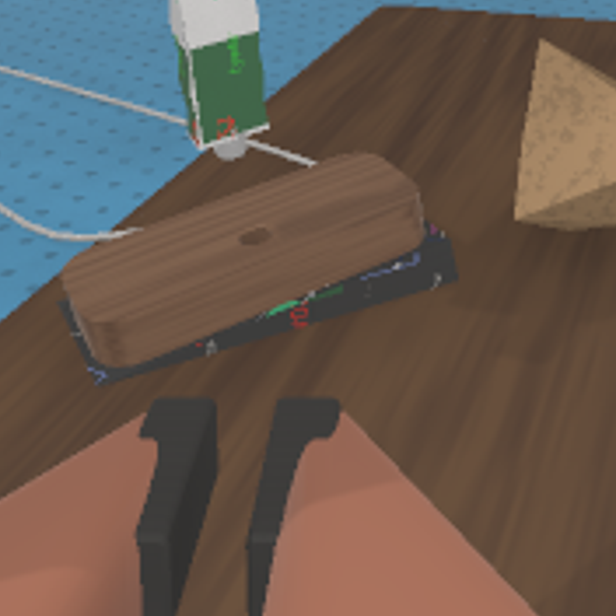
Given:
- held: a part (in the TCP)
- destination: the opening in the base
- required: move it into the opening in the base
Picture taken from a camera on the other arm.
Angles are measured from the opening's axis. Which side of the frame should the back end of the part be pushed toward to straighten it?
Left

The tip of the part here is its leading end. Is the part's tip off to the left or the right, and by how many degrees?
The left, 5°

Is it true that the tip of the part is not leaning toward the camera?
Yes

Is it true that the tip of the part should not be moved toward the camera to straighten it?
No

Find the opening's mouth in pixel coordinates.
(255, 235)

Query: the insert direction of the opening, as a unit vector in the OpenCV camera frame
[0.14, 0.88, 0.45]

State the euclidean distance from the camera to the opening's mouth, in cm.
28.0 cm

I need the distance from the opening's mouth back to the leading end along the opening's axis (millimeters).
24.9 mm

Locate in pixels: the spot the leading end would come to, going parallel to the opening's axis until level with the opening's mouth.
(250, 234)
